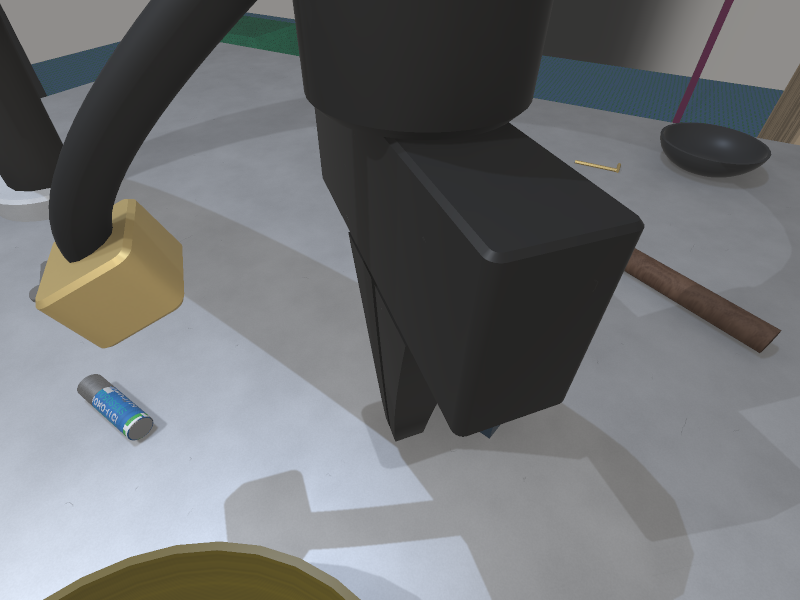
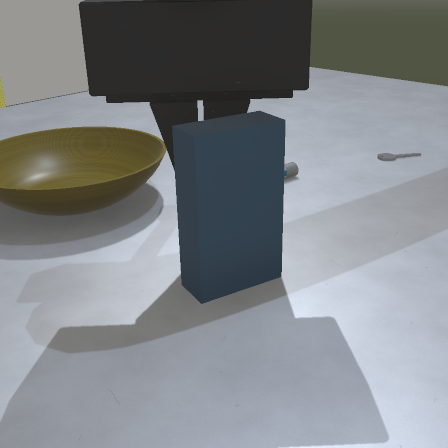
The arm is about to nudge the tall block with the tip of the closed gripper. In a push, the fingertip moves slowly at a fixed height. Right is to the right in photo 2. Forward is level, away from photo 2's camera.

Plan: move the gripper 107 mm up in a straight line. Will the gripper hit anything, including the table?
No.
